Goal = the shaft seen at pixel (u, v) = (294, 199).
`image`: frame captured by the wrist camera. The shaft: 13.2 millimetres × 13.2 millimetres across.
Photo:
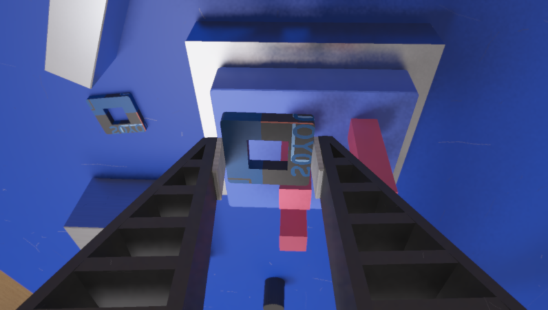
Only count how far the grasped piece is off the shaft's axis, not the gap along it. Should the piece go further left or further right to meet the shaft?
right

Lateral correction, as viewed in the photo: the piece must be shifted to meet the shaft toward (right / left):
Right

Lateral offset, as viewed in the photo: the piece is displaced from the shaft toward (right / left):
Left

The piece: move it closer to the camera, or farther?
Farther

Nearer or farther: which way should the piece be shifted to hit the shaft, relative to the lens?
Farther

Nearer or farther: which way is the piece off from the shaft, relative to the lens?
Nearer
